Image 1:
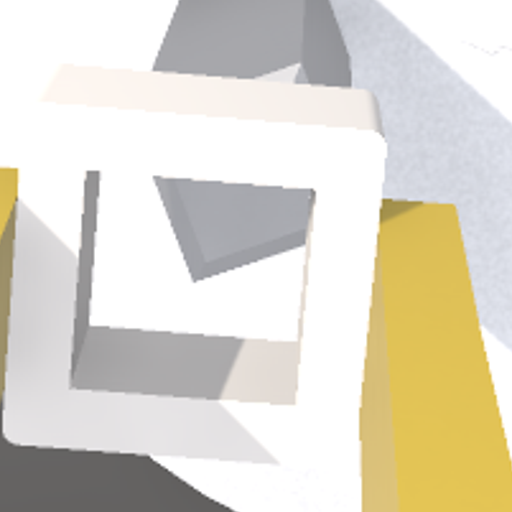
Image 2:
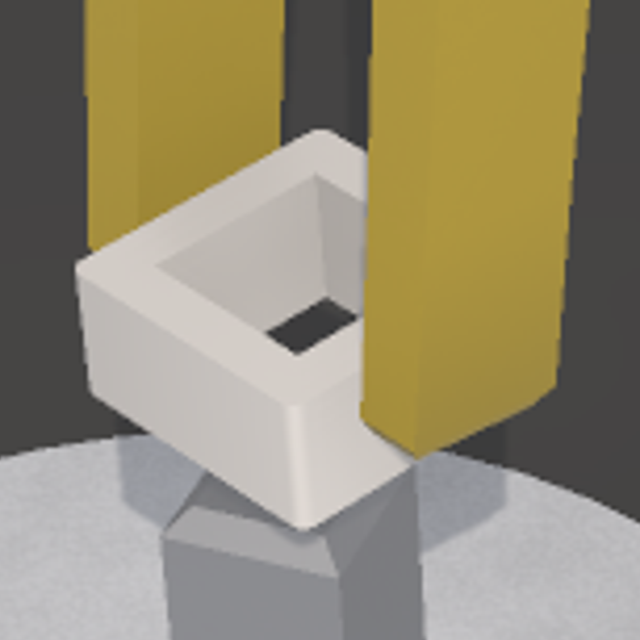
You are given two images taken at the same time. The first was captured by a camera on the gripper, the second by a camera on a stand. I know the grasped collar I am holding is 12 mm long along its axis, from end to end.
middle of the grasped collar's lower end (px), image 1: x=201, y=234
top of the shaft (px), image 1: x=245, y=181
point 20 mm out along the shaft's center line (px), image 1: x=233, y=269
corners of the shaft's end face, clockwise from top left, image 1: x=160, y=142, x=286, y=99, x=330, y=220, x=205, y=262
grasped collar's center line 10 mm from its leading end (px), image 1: x=193, y=281
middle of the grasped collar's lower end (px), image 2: x=317, y=386
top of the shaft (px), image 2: x=287, y=478
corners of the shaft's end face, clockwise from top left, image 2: x=251, y=422, x=380, y=451, x=323, y=536, x=192, y=505
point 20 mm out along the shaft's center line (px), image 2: x=270, y=267
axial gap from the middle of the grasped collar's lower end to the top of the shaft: 9.6 mm
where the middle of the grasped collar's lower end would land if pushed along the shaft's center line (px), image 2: x=325, y=486
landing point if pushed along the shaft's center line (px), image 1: x=209, y=194
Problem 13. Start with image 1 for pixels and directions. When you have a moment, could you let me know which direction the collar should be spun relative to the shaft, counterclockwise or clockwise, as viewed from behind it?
Counterclockwise
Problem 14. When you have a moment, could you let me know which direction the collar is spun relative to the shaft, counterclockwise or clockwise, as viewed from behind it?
Clockwise
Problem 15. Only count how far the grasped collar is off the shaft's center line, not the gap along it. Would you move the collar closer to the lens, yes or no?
Yes
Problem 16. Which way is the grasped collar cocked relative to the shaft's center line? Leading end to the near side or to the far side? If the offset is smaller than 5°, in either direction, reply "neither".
neither
